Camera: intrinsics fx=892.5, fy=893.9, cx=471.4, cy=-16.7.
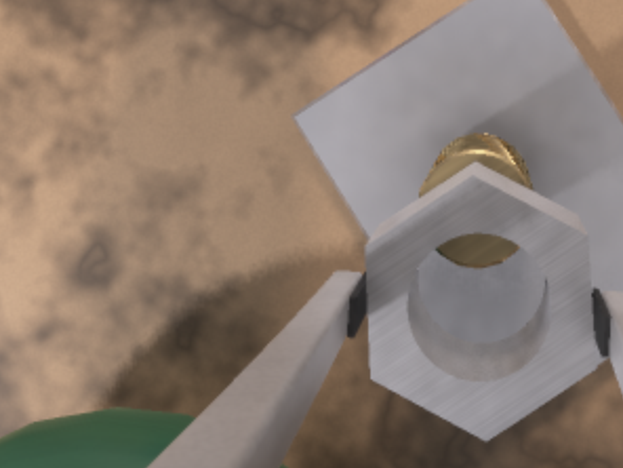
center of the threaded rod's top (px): (476, 208)
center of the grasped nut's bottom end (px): (481, 277)
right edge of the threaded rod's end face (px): (531, 209)
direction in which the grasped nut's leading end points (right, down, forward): [0.03, 0.08, 1.00]
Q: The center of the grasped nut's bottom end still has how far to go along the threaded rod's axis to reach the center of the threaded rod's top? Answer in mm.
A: Hard to tell from nearly end-on: roughly 0 to 11 mm. A side view would help.
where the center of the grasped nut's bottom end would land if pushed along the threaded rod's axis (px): (481, 273)
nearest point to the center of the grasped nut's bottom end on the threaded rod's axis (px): (475, 211)
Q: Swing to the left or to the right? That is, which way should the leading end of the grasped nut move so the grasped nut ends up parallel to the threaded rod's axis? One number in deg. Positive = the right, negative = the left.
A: 0
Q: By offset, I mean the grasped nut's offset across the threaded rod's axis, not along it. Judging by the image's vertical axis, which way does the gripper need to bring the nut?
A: Up
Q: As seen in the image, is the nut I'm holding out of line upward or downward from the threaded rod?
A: downward
